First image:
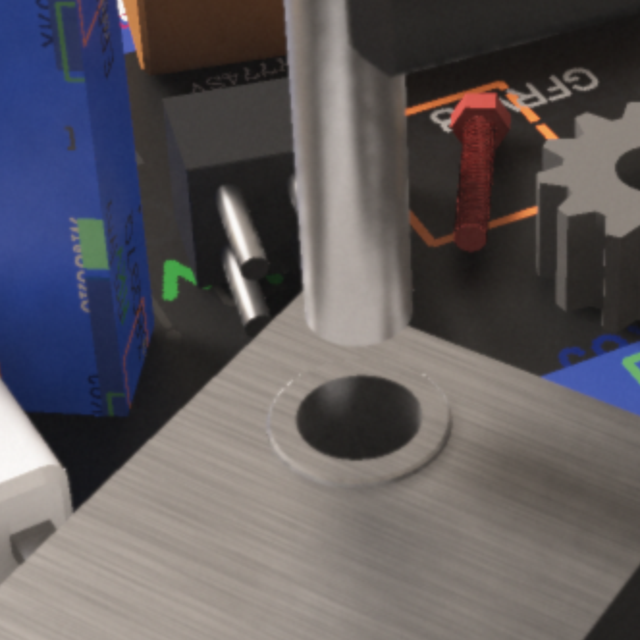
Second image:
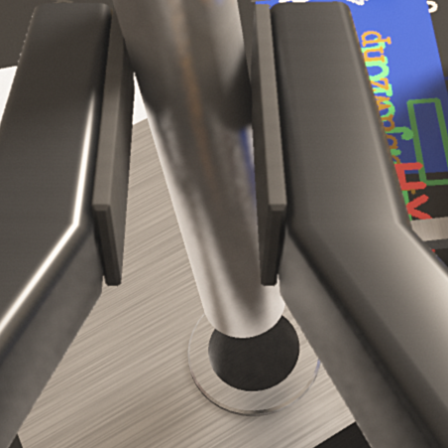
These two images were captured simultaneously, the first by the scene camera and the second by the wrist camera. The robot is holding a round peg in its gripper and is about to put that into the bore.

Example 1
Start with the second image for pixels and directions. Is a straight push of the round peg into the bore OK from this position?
Yes. It's lined up and straight, so guide it straight in.
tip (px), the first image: (358, 311)
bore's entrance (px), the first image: (359, 416)
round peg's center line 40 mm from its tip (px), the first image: (345, 32)
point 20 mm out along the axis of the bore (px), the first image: (353, 292)
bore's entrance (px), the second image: (253, 347)
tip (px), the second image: (244, 300)
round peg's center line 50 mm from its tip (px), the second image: (190, 65)
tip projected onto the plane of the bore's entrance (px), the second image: (256, 351)
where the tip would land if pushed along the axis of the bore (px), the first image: (363, 412)
